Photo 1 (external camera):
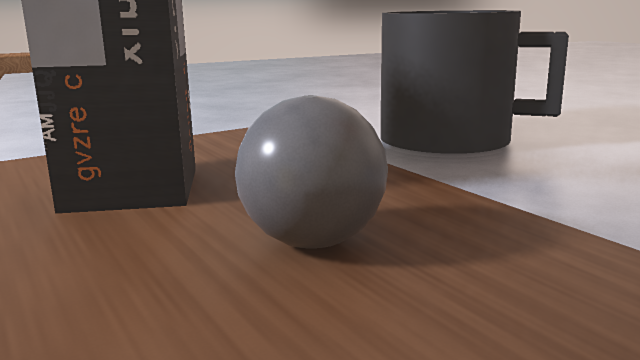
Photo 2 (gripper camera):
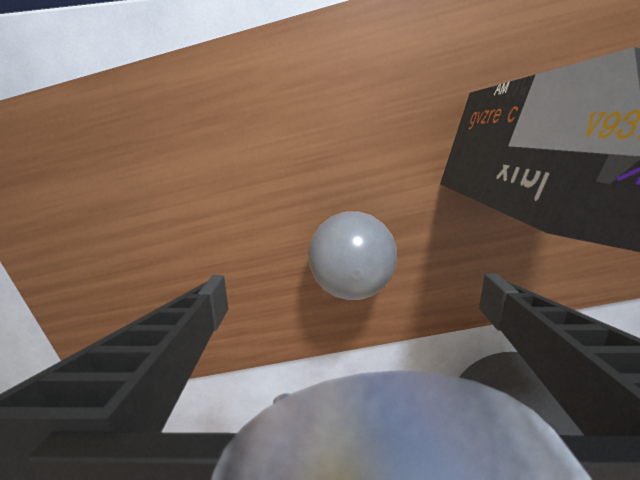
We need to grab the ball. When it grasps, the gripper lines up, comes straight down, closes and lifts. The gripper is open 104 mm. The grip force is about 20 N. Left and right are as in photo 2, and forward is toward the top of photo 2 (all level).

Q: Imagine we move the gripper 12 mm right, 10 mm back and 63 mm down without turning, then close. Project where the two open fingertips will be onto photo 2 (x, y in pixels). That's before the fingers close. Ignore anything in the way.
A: (278, 257) and (449, 256)

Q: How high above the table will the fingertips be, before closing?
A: 34 mm

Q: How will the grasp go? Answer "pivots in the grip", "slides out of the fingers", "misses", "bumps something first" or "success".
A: success

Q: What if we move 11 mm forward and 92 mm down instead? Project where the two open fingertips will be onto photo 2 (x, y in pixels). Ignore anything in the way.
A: (266, 213) and (419, 211)

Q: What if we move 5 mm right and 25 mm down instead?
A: (252, 267) and (468, 266)

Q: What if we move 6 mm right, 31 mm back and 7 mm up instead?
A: (242, 366) and (490, 367)

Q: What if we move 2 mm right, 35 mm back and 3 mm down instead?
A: (240, 357) and (468, 358)
